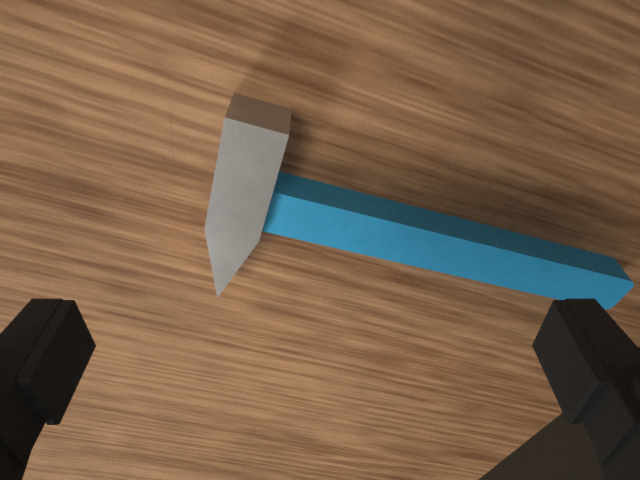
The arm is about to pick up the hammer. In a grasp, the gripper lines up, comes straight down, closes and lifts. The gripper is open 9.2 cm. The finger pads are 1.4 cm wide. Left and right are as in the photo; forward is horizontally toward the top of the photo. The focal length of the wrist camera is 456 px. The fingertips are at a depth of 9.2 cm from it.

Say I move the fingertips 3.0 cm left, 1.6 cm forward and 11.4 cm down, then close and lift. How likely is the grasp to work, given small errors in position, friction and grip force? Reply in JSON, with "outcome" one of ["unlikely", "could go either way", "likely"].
{"outcome": "unlikely"}

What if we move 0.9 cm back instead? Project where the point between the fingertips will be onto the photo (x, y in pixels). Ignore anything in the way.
(315, 349)

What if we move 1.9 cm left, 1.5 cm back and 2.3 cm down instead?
(244, 293)

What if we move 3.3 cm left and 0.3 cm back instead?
(152, 332)

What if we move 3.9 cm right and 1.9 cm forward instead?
(535, 251)

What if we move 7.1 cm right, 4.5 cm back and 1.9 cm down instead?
(556, 372)

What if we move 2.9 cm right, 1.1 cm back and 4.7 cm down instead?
(412, 226)

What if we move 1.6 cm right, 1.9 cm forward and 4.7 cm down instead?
(376, 134)

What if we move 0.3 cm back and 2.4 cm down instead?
(315, 257)
